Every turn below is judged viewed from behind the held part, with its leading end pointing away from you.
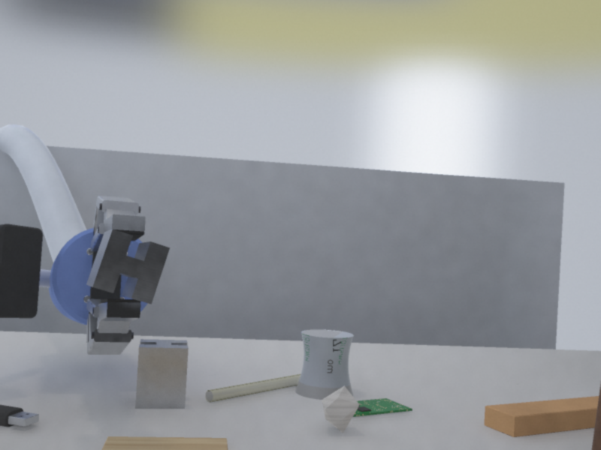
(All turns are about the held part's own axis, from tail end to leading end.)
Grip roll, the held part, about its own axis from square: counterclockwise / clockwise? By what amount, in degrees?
counterclockwise, 14.6 degrees
